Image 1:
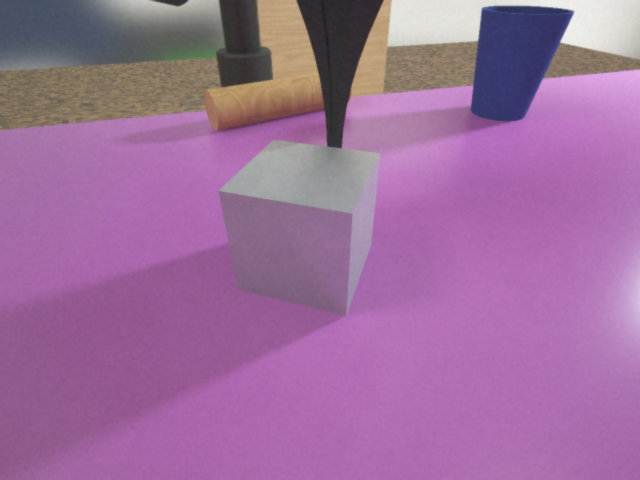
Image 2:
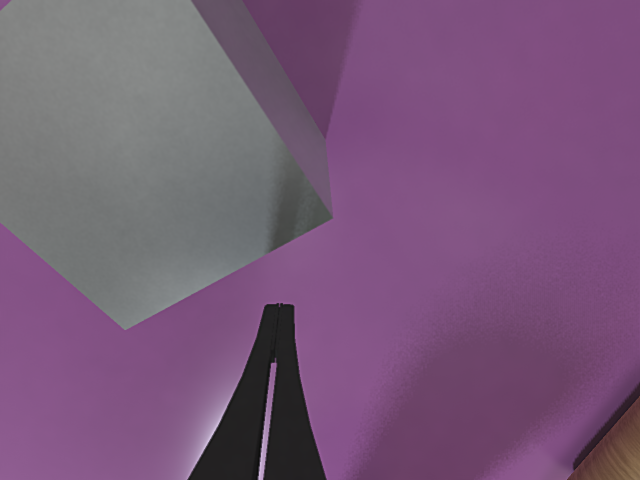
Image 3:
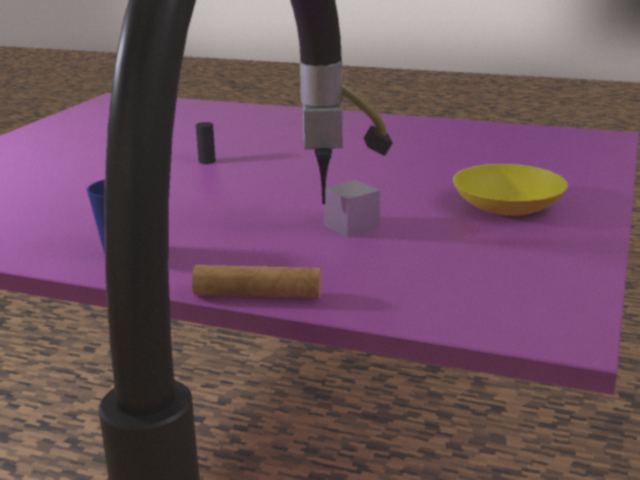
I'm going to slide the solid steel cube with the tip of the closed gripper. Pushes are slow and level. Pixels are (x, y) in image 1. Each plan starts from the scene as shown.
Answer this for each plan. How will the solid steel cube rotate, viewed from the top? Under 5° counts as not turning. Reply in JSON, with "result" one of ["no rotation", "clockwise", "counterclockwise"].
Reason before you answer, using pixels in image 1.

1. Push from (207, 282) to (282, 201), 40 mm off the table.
Center of mass: (307, 222)
Looking along the push, its line passes 13 mm left of the center of mass.
Pushing on the left turns it clockwise.
Answer: {"result": "clockwise"}

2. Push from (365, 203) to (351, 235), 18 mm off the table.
Center of mass: (307, 222)
Looking along the push, its line passes 21 mm left of the center of mass.
Pushing on the left turns it clockwise.
Answer: {"result": "clockwise"}

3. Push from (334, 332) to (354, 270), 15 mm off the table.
Center of mass: (307, 222)
Looking along the push, its line passes 28 mm right of the center of mass.
Pushing on the right turns it counterclockwise.
Answer: {"result": "counterclockwise"}
